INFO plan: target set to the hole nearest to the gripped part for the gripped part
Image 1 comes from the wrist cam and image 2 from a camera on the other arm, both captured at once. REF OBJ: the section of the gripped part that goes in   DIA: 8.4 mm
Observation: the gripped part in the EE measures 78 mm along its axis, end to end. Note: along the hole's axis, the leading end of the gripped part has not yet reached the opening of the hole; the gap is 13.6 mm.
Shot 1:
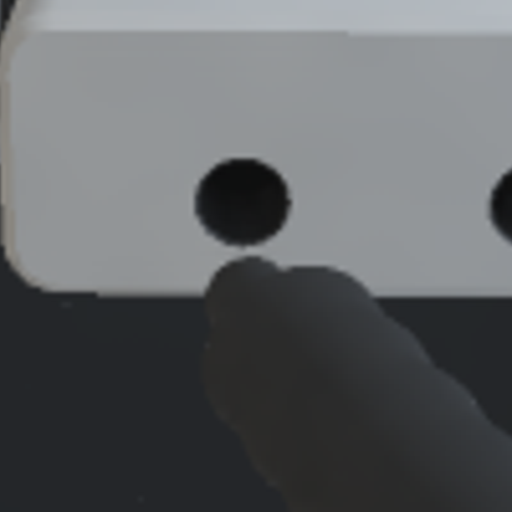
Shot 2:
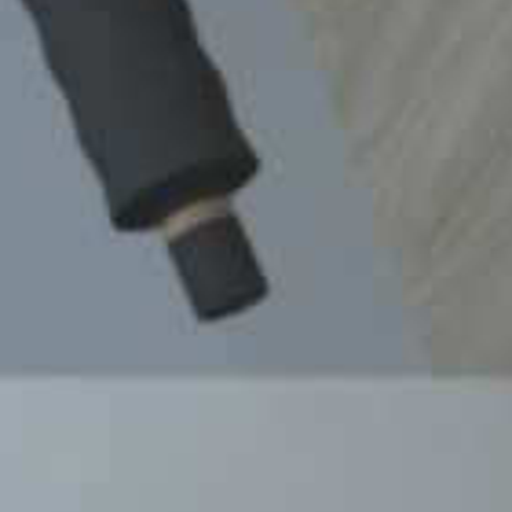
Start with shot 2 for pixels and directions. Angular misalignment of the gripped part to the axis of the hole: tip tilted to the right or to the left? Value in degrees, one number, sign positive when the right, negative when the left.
19
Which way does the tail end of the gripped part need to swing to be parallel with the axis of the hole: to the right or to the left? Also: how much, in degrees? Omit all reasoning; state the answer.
19° right
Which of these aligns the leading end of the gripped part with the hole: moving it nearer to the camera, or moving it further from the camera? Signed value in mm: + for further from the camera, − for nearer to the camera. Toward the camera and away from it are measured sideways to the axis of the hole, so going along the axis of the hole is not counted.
-3.8
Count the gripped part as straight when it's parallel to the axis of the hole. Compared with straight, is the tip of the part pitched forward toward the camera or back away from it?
The tip is pitched back away from the camera.
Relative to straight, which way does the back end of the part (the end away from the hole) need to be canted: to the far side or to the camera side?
Far side
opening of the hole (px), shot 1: [242, 202]
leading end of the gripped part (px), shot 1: [244, 295]
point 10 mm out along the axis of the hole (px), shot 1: [242, 242]
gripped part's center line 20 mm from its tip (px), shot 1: [322, 387]
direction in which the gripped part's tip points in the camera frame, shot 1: [-0.32, -0.38, 0.87]
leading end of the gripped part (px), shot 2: [234, 306]
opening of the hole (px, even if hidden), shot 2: [251, 423]
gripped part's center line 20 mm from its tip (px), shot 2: [163, 142]
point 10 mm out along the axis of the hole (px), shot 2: [245, 327]
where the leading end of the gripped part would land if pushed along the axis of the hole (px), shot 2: [242, 432]
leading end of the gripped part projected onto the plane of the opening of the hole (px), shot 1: [244, 238]
